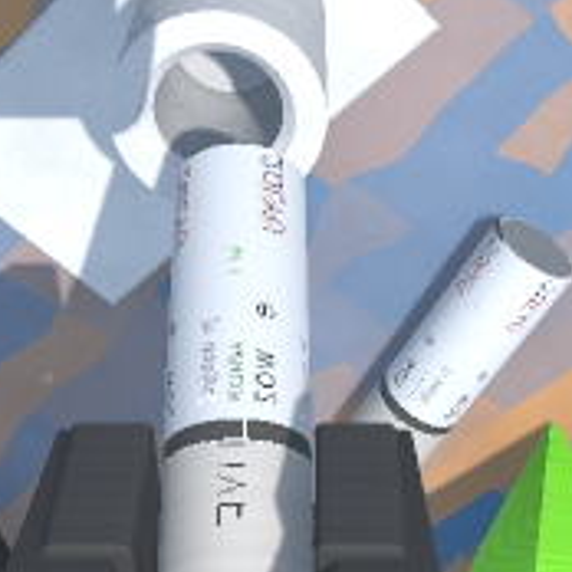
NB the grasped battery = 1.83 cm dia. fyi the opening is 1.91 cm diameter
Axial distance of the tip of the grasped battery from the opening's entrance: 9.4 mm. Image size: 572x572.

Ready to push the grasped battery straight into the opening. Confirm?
No. Tilt the grasped battery's tail end 5.1 deg left and 21.3 deg closer to the camera, pivoting on its tip. Shift the grasped battery 5 mm left and 5 mm closer to the camera. Then push it straight in.
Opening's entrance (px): (217, 117)
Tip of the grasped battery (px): (240, 184)
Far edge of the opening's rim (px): (210, 174)
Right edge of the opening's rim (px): (282, 127)
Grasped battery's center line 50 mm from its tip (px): (237, 513)
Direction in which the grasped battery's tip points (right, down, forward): [-0.03, -0.86, 0.50]
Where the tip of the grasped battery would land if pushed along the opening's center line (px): (243, 152)
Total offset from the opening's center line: 7 mm
